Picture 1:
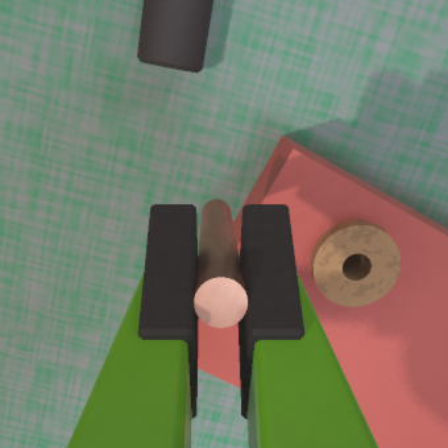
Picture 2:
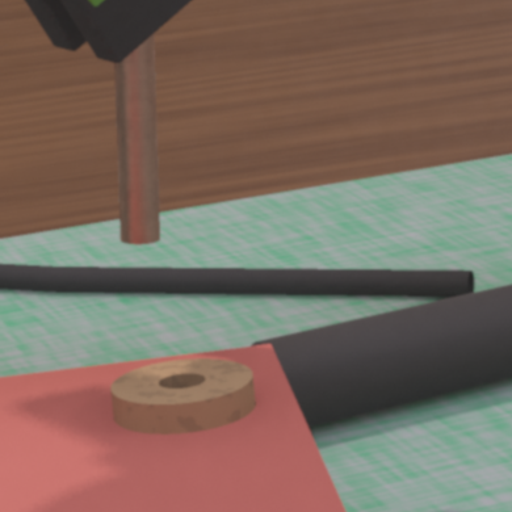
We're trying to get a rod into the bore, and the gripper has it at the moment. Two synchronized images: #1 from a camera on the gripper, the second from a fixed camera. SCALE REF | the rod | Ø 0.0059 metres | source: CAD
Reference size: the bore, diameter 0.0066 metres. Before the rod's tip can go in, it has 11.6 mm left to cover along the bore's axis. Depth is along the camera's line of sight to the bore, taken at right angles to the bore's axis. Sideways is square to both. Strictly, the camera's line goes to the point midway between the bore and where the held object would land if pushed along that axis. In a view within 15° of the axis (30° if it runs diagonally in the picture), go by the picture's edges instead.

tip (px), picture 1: (216, 213)
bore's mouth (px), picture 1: (356, 267)
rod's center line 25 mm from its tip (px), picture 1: (217, 242)
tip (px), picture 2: (140, 239)
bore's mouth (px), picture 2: (182, 380)
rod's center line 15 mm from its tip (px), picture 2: (137, 142)
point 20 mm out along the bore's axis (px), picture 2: (168, 244)
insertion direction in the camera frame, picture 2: [0.04, 0.96, 0.28]
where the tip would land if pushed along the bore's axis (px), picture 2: (147, 312)
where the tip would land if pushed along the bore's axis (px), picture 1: (217, 200)
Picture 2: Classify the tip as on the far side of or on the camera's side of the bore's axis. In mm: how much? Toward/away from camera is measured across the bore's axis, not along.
35 mm to the far side
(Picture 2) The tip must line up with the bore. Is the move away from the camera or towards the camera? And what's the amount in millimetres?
35 mm towards
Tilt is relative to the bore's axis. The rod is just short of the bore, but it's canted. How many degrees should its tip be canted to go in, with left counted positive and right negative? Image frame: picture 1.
-3°
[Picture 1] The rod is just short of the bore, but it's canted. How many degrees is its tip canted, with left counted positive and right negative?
+3°
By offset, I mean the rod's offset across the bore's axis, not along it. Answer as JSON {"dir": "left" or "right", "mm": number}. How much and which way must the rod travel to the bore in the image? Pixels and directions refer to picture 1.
{"dir": "right", "mm": 24}
